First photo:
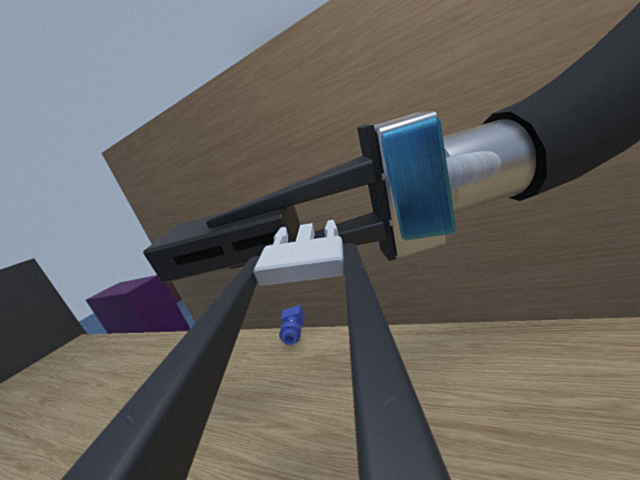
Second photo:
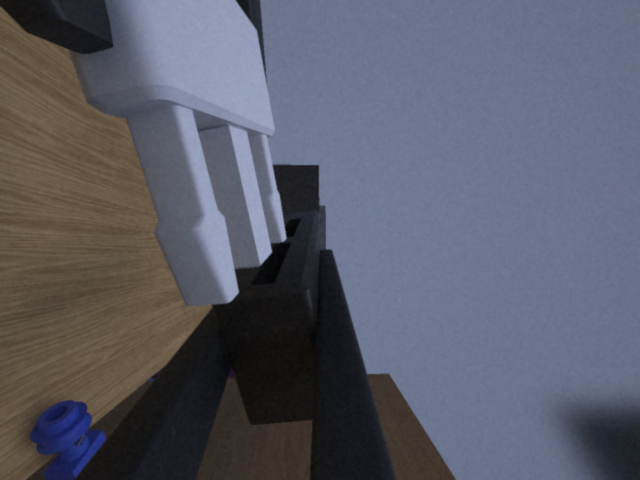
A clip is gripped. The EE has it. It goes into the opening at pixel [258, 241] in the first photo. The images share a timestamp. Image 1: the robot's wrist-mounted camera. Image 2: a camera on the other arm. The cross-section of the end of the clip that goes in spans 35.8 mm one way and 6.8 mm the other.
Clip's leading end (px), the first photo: [307, 229]
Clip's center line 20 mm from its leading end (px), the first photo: [304, 244]
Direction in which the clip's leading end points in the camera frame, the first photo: [0.04, -0.44, 0.89]
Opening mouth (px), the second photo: [274, 259]
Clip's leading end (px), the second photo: [250, 262]
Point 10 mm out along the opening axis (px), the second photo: [268, 232]
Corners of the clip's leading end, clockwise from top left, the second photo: [183, 306], [261, 240], [287, 237], [229, 303]
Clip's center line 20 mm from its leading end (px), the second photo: [225, 155]
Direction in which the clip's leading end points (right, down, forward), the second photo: [0.15, 0.95, 0.26]
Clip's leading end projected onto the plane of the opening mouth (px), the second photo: [265, 322]
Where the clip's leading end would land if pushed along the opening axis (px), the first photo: [308, 220]
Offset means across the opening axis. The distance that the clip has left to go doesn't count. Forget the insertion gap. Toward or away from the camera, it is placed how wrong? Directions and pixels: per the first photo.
Too much toward the camera
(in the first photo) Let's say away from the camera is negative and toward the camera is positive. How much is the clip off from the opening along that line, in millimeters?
+25.2 mm
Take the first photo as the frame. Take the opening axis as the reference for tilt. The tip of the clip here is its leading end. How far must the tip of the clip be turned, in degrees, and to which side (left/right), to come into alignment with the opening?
2 degrees, left
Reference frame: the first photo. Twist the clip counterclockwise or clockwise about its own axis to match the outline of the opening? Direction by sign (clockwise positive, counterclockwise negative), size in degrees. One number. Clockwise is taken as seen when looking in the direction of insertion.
-5
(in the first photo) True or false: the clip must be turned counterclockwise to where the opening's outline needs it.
True
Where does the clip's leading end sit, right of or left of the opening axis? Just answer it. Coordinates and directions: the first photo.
Right
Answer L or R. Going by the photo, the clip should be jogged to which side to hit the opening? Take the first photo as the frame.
L
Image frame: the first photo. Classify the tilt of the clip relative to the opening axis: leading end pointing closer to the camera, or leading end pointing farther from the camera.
Closer
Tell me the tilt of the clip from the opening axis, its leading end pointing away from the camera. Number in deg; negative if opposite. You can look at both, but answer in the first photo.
-2
